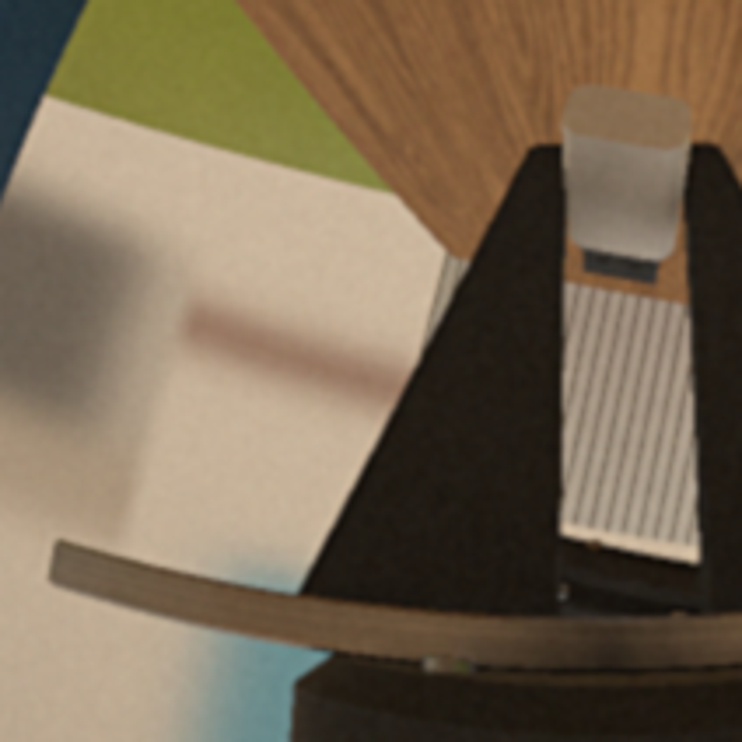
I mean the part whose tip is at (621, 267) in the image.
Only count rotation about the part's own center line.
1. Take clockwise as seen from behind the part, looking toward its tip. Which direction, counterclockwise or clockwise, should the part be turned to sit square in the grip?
Counterclockwise
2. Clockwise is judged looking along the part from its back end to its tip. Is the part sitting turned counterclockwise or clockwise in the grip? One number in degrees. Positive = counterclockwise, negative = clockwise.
-12
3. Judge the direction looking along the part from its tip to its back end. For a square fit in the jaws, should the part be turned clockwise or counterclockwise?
Clockwise
